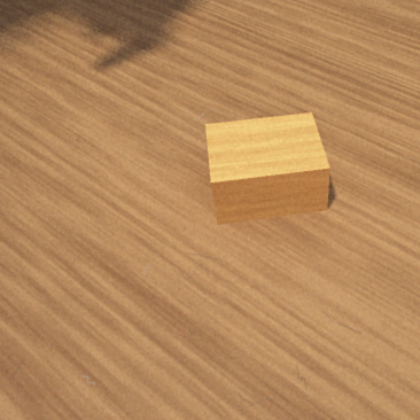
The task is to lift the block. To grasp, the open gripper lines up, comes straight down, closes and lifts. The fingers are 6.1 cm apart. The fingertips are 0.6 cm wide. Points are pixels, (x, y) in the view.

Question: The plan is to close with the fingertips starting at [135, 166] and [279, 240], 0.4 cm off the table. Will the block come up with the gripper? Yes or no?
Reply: No
